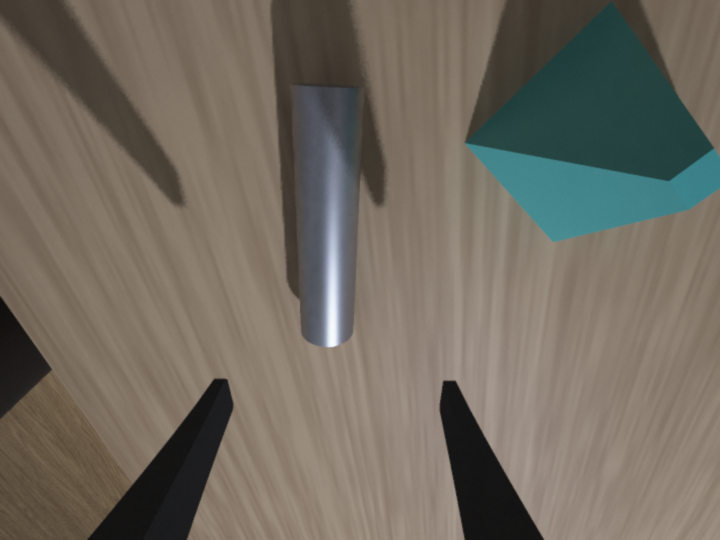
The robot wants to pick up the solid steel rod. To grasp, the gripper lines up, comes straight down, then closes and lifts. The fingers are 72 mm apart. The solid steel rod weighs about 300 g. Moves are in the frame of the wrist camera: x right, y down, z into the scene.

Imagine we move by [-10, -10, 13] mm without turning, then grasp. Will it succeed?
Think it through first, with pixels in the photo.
Open fingertips: [215, 354] and [405, 356]
Their height above the table: 33 mm
Way in: clear.
Between the pads: nothing. They close 10 mm short of it.
Answer: No
